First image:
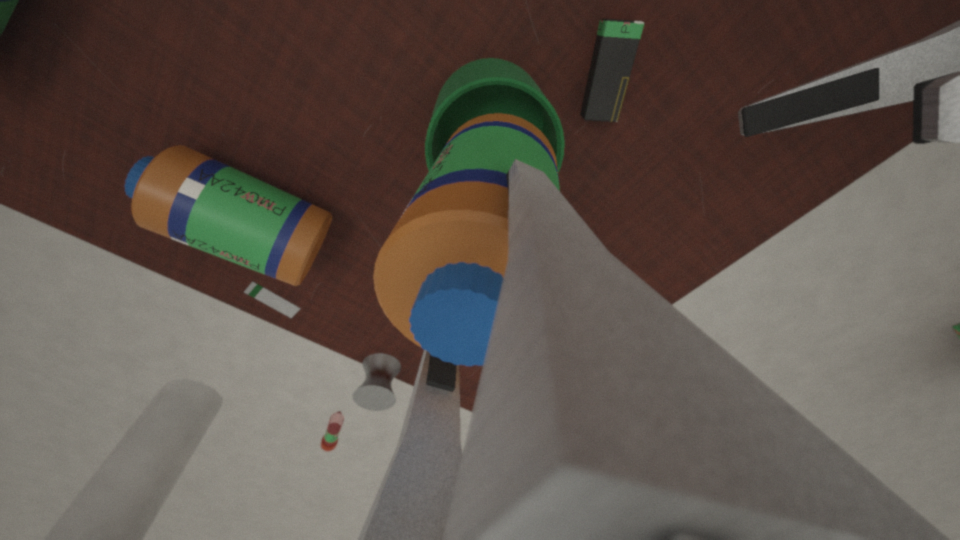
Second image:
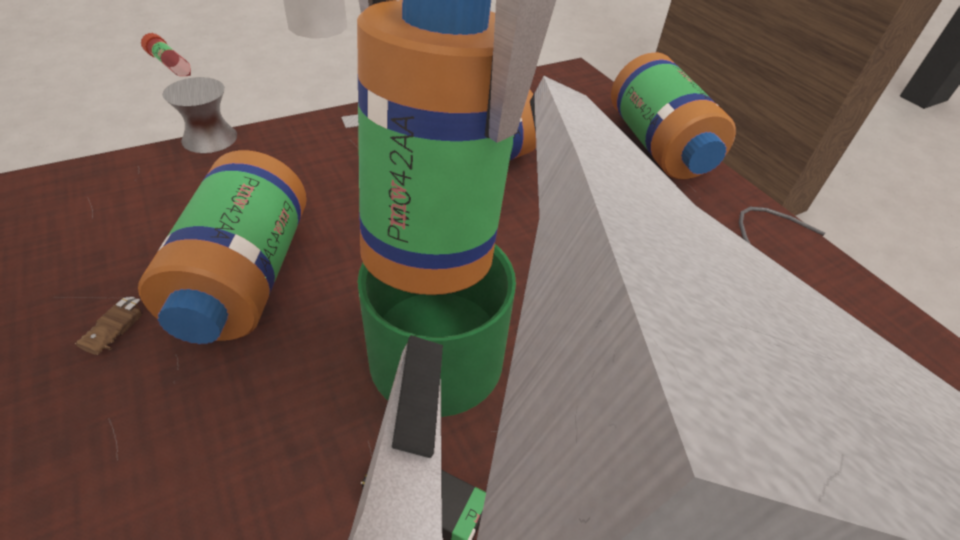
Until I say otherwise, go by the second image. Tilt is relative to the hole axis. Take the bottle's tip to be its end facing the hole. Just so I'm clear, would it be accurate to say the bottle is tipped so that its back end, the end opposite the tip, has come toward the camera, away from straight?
No

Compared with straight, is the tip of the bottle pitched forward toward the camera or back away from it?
The tip is pitched forward toward the camera.

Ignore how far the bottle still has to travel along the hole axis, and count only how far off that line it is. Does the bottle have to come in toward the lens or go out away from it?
in

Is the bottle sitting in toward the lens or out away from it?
out

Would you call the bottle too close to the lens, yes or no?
No

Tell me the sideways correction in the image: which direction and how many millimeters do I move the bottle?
Right, 5.1 mm

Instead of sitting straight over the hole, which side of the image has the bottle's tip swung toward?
Left
